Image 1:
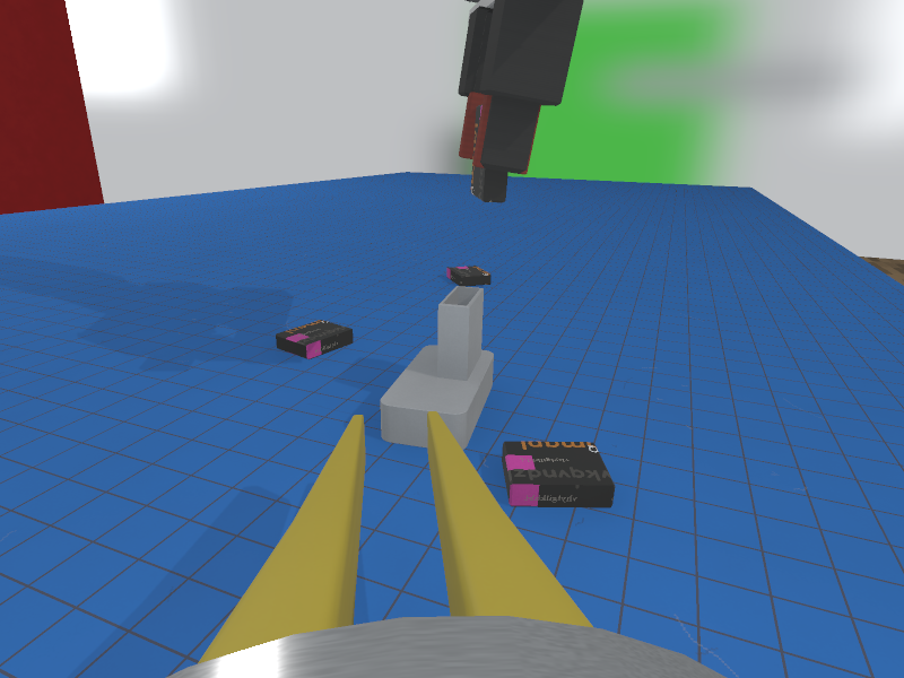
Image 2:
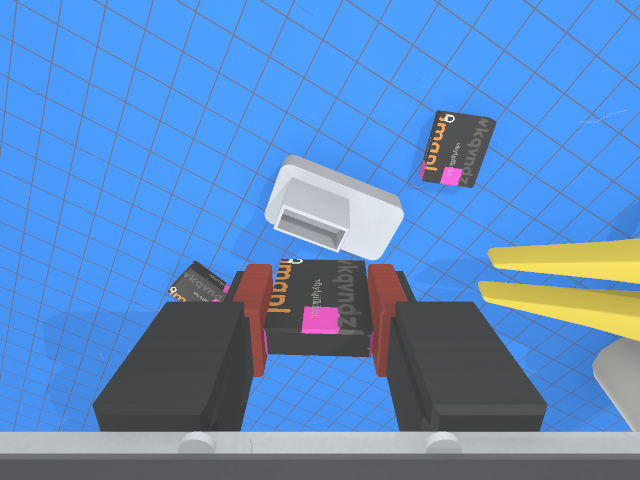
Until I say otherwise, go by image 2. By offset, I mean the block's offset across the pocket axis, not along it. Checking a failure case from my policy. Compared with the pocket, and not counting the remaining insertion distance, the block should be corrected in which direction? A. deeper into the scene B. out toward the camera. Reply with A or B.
A
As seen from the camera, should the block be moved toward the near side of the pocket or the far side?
far
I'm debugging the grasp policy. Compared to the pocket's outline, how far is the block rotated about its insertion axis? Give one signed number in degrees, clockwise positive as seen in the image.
-22°
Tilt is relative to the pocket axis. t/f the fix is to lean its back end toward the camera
false
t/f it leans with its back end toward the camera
true
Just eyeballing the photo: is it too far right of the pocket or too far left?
It's too far right.
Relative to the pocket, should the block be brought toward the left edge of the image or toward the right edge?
It should be brought toward the left edge.
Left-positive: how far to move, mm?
6.3 mm
